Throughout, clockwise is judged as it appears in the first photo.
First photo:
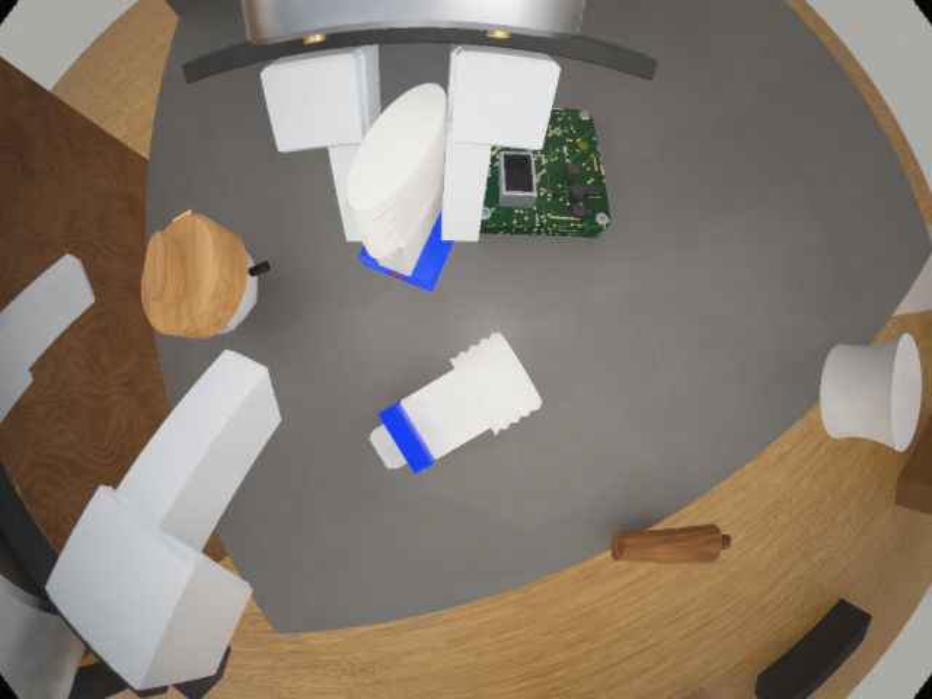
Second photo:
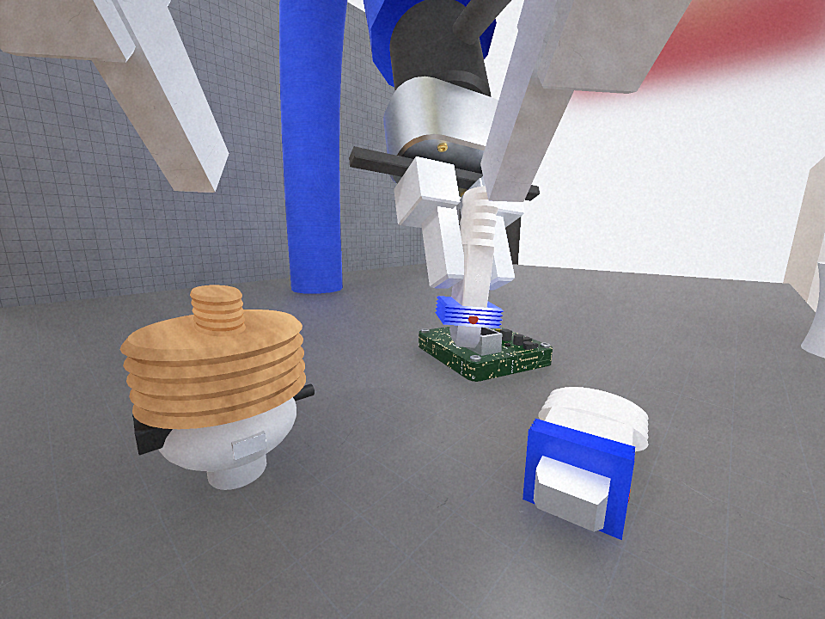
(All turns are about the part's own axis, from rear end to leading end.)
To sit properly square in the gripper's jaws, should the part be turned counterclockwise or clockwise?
Counterclockwise
